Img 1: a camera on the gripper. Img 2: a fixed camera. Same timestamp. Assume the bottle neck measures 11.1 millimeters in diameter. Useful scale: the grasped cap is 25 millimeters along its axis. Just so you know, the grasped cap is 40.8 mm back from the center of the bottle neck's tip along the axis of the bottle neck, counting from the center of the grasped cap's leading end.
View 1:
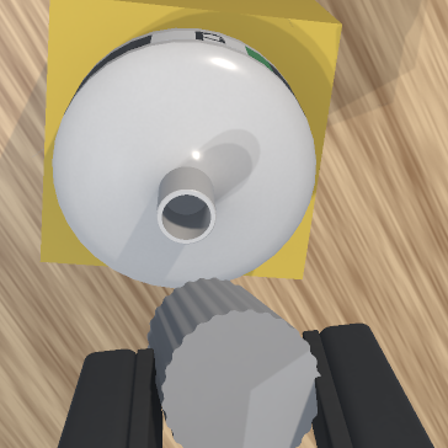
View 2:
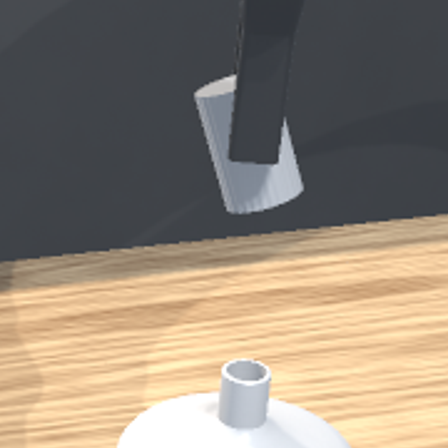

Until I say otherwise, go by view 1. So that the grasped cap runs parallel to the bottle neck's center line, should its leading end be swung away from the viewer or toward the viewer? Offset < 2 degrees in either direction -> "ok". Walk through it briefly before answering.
Leading end at [208, 339]
20 mm back along its center line: [233, 377]
If it were straight, that would be at [214, 441]
The difference has a component of 54.1 px toward the viewer
At about 7.66 px/mm, that's 54.1 / 7.66 = 7.1 mm
Its rear end leans asin(7.1 / 20) = 21° that way, so its leading end points away from the viewer
Answer: Toward

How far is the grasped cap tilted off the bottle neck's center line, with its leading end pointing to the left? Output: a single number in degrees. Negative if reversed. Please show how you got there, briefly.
Leading end at [208, 339]
20 mm back along its center line: [233, 377]
If it were straight, that would be at [214, 441]
The difference has a component of 21.2 px to the right
At about 9.17 px/mm, that's 21.2 / 9.17 = 2.3 mm
Its rear end leans asin(2.3 / 20) = 7° that way, so its leading end points to the left
Answer: 7
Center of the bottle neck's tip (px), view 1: [186, 217]
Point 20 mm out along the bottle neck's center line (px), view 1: [186, 268]
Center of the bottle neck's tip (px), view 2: [246, 370]
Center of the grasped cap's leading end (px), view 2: [264, 198]
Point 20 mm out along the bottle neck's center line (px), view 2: [255, 291]
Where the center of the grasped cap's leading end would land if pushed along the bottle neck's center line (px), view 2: [246, 364]
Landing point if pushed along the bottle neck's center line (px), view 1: [201, 215]

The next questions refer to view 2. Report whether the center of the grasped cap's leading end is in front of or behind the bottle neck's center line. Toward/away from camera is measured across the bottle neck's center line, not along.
Behind
